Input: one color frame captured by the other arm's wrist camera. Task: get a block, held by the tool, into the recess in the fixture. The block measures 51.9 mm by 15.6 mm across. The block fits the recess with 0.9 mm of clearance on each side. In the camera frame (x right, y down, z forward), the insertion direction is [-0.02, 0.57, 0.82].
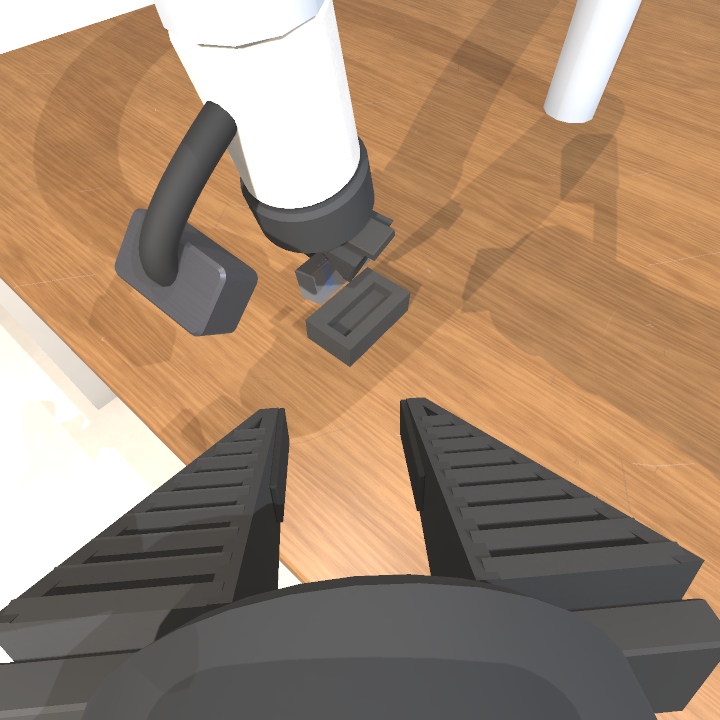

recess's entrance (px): (360, 308)
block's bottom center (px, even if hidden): (337, 279)
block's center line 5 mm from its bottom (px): (336, 273)
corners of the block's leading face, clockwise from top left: (304, 298), (353, 256), (368, 261), (320, 304)
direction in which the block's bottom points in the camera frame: [0.15, 0.67, 0.73]
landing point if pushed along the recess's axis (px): (338, 311)
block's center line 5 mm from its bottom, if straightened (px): (337, 273)

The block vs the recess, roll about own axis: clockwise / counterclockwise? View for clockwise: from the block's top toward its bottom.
counterclockwise

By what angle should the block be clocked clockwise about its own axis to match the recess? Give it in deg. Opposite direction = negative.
2

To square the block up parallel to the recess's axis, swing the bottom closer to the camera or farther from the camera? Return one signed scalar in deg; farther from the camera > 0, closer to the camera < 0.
8

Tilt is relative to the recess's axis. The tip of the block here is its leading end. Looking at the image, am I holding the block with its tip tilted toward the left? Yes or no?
No

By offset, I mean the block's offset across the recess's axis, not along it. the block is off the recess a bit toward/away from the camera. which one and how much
toward, 3 mm
